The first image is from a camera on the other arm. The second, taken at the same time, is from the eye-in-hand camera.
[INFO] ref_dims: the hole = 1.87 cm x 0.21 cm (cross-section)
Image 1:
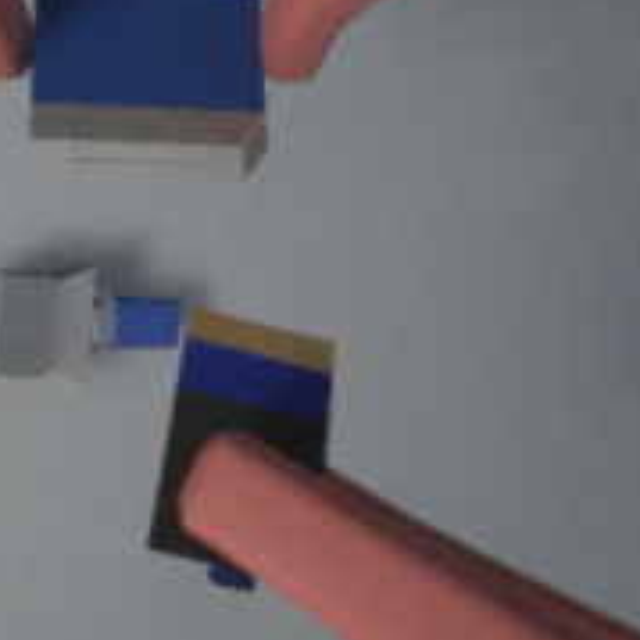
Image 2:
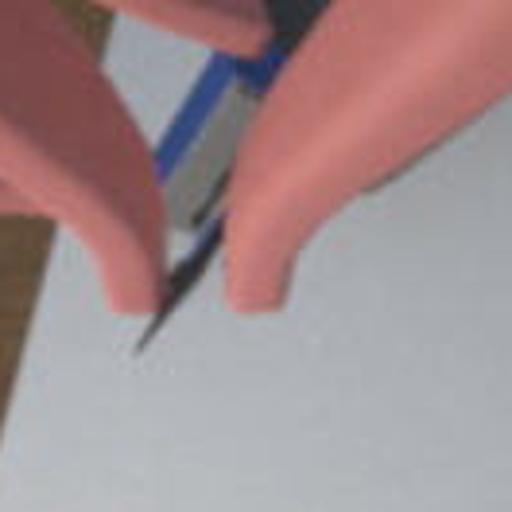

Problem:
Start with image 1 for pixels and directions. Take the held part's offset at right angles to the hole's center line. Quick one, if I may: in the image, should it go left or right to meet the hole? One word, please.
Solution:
left
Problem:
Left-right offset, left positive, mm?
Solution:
-14.2 mm
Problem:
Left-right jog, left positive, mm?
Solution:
14.2 mm
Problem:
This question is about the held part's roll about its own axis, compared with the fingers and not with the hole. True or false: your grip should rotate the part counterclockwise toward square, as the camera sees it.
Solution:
True
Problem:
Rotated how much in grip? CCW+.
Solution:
-30°
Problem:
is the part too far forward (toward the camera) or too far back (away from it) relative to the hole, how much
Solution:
too far forward, 3.1 mm
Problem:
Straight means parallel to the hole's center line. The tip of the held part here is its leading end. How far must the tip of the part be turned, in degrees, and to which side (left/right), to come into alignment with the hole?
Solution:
10 degrees, left
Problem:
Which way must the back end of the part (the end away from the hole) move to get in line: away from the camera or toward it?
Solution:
Away from the camera
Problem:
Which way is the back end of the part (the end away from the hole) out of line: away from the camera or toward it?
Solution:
Toward it
